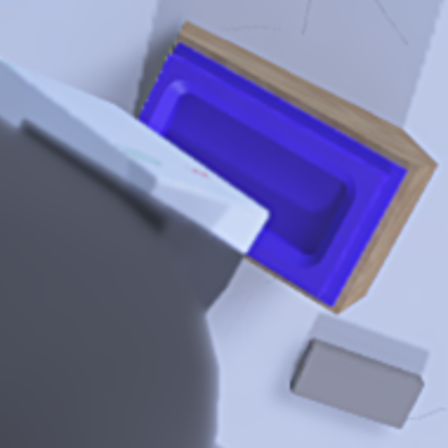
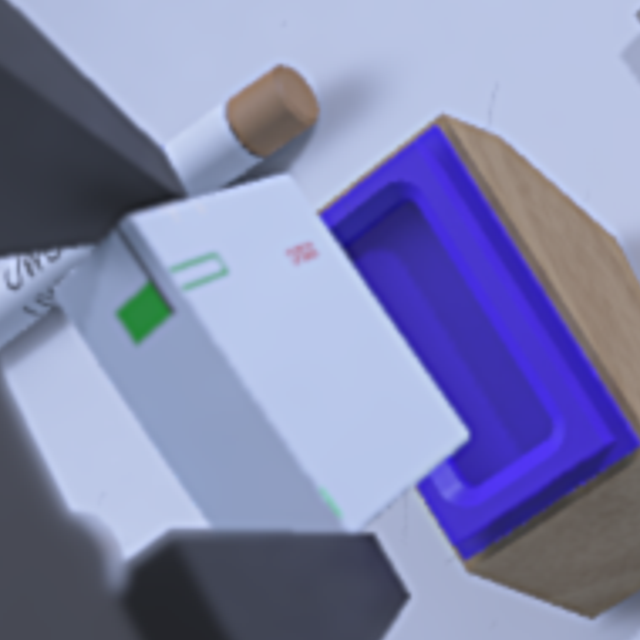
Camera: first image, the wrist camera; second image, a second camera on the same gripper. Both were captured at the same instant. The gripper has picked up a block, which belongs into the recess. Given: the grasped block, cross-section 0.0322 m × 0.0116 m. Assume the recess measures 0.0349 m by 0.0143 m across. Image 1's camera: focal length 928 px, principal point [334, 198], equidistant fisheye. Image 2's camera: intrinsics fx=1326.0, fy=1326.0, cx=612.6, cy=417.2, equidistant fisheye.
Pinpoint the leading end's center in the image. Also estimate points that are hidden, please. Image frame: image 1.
[165, 189]
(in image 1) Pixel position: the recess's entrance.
[241, 172]
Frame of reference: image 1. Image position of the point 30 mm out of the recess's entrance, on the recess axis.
[164, 179]
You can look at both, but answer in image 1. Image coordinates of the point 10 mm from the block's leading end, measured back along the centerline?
[126, 177]
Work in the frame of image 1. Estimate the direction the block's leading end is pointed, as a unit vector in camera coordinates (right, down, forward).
[0.37, 0.15, 0.92]
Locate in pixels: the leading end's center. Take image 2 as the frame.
[337, 333]
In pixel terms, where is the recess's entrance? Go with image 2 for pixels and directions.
[430, 342]
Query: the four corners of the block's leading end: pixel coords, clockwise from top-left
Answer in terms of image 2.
[212, 236], [288, 170], [471, 436], [388, 492]
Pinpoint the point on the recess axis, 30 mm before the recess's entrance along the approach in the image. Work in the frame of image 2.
[312, 343]
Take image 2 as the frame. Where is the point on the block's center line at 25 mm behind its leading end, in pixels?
[209, 403]
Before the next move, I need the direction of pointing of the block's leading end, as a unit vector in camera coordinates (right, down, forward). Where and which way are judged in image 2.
[0.25, -0.29, 0.92]
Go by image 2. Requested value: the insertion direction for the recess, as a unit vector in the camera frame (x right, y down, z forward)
[0.26, -0.06, 0.96]
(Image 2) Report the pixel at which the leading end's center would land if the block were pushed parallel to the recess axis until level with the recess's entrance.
[443, 334]
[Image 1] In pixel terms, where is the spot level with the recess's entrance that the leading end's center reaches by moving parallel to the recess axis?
[236, 181]
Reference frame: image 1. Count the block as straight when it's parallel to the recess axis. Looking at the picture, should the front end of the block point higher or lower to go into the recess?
higher
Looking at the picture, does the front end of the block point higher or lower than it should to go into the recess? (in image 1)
lower
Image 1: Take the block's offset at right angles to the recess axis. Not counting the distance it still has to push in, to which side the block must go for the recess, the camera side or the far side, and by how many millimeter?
To the camera side, 1 mm.
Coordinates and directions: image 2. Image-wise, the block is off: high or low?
High
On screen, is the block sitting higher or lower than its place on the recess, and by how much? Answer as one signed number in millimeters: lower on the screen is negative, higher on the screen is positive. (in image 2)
+1 mm
